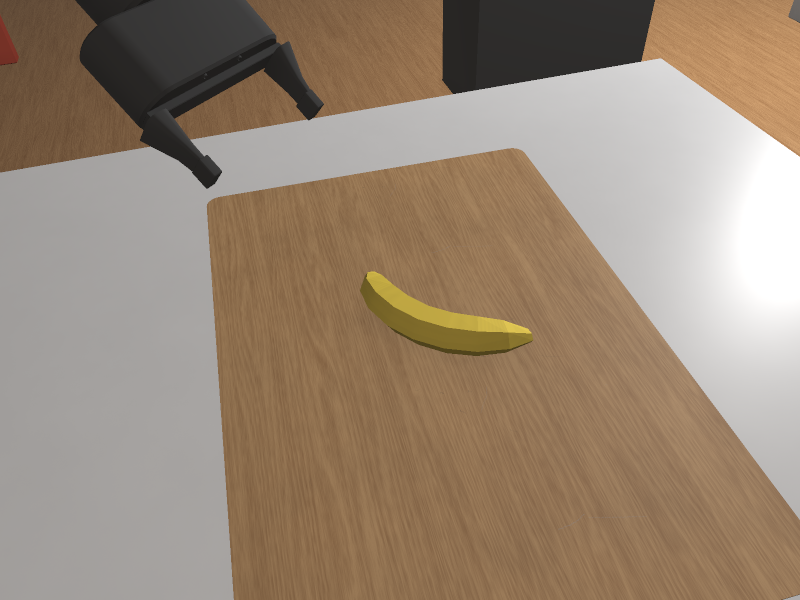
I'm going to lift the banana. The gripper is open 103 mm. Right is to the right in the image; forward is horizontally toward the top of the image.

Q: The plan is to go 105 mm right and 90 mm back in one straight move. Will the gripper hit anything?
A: No
